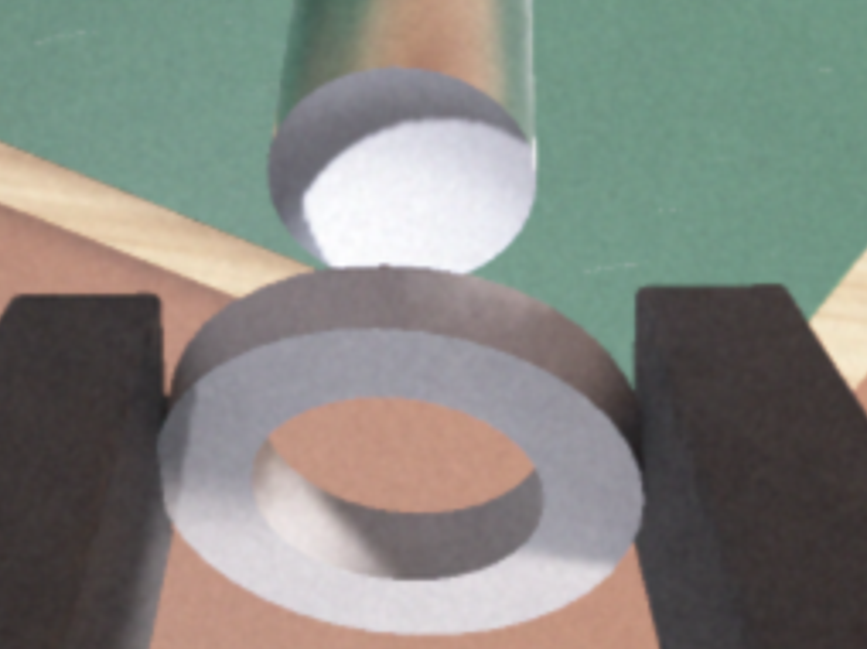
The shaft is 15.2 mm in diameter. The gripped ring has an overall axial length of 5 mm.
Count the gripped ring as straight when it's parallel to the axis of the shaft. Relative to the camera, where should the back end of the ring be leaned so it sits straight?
Toward the camera
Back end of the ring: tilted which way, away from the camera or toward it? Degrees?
Away from the camera, 8°
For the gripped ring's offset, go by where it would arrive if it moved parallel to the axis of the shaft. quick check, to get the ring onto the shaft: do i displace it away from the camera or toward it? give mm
toward the camera, 12.8 mm
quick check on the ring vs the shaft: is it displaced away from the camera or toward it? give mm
away from the camera, 12.8 mm
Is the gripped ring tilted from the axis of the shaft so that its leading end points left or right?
right
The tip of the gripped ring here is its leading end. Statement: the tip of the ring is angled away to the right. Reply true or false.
true
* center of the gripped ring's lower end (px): (404, 424)
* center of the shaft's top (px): (401, 179)
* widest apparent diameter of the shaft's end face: 269 px
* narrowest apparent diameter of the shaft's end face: 215 px
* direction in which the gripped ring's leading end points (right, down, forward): [0.10, -0.66, 0.74]
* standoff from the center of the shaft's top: 6.3 mm
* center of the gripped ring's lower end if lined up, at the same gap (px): (396, 249)
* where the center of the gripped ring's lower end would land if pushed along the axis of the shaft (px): (408, 351)
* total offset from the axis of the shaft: 12.8 mm
